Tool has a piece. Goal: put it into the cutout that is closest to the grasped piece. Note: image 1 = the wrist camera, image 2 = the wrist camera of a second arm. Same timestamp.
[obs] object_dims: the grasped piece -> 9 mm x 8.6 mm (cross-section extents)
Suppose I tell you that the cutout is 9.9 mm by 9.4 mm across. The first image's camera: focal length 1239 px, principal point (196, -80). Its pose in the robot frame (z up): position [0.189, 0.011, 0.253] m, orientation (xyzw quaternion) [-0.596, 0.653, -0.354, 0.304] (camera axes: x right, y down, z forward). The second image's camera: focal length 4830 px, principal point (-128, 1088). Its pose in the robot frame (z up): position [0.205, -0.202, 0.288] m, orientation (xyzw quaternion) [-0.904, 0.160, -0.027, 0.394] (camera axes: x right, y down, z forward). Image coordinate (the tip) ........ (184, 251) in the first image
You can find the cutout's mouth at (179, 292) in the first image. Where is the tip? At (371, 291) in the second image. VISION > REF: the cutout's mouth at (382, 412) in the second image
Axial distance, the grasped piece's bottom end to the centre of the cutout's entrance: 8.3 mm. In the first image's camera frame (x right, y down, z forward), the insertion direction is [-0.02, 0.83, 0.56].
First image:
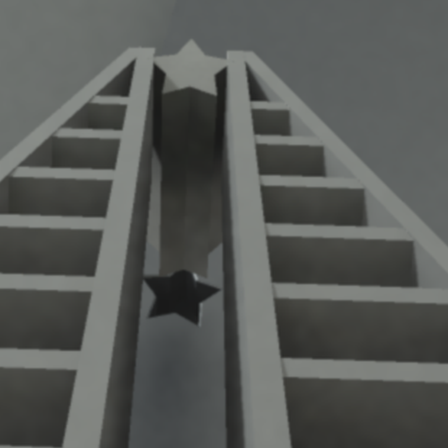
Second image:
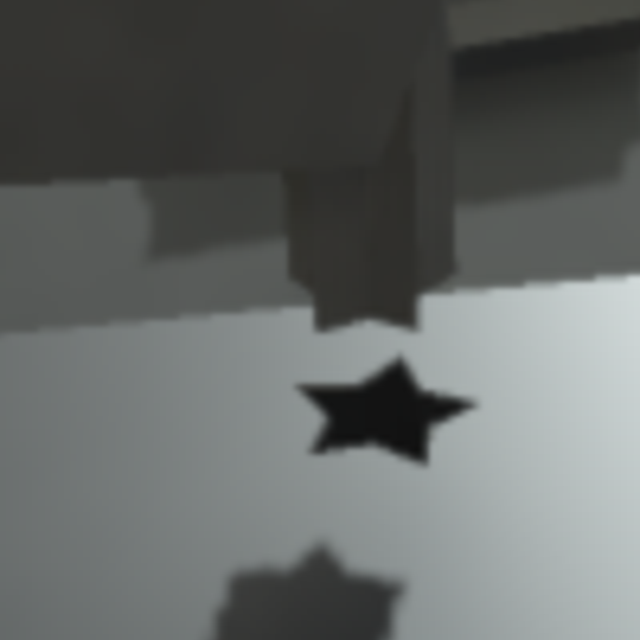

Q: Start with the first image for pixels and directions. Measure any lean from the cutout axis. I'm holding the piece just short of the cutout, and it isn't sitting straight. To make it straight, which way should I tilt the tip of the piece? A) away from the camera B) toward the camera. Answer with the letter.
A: B
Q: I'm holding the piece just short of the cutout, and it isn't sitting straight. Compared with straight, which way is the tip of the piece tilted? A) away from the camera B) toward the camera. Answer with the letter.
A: A
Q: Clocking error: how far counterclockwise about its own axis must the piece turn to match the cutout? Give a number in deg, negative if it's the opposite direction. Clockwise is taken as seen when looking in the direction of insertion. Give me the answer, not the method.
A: -8
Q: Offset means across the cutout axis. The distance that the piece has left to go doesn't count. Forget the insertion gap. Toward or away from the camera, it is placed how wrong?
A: Too much toward the camera
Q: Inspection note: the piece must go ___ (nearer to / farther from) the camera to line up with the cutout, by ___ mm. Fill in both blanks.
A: Farther from, 1 mm
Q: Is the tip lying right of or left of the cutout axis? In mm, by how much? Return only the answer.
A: 0 mm
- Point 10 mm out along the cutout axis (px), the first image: (181, 236)
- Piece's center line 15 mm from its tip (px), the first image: (187, 163)
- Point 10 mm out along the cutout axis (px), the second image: (381, 259)
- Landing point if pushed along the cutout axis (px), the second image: (372, 418)
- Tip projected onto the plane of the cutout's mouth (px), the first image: (182, 297)
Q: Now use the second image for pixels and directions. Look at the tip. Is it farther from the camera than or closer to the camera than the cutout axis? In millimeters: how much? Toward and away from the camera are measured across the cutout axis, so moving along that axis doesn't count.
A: 1 mm closer
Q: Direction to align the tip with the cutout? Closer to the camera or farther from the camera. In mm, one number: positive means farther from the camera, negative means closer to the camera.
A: 1
